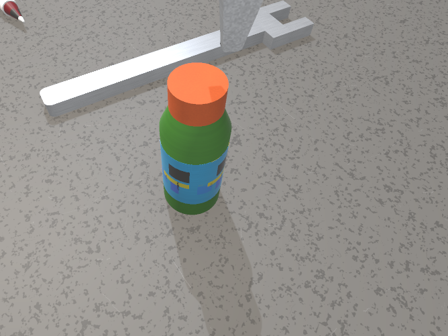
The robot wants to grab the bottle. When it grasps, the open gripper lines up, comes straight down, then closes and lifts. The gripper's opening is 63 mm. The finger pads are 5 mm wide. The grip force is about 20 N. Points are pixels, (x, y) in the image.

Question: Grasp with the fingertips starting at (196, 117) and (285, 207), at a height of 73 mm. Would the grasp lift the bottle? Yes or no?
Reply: No
